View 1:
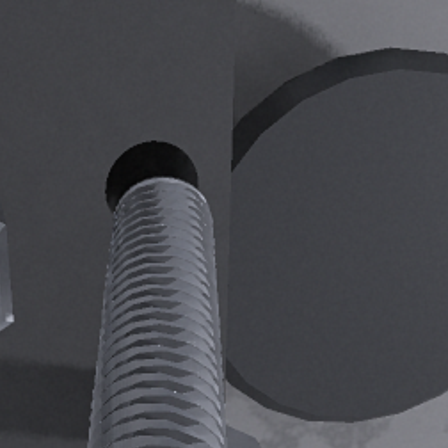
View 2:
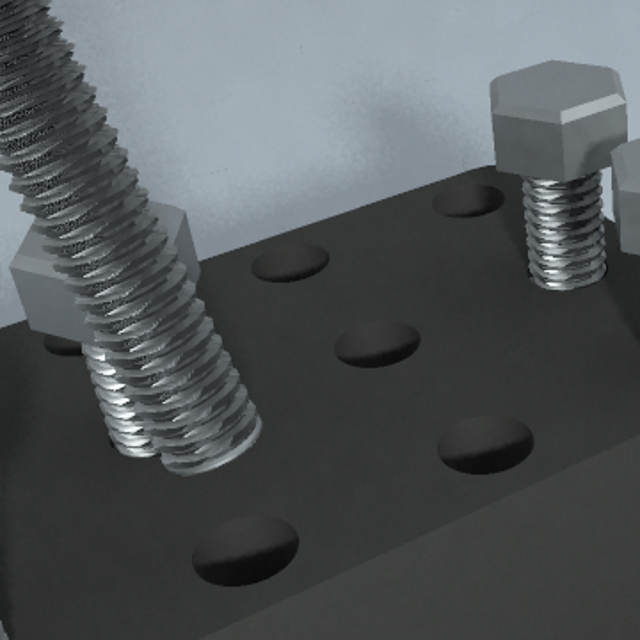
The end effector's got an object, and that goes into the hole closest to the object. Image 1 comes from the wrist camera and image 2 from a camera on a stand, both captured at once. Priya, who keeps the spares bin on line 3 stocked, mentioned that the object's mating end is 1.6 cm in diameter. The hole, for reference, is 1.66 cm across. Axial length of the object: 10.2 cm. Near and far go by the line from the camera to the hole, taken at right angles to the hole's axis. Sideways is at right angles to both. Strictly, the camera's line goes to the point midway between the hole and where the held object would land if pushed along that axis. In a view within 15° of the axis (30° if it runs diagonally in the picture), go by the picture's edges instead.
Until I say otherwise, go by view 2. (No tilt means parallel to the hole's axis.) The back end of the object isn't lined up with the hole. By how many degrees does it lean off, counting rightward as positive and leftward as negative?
-11.2°
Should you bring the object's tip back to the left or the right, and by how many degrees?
The left, 11.2°
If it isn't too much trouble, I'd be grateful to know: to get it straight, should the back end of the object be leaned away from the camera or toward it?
Toward
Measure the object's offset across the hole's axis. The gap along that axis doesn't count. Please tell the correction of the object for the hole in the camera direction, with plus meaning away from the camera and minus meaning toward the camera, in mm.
-2.0 mm
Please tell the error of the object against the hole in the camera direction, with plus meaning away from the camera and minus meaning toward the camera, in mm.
+2.0 mm
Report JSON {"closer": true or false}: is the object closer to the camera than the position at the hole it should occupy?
{"closer": false}
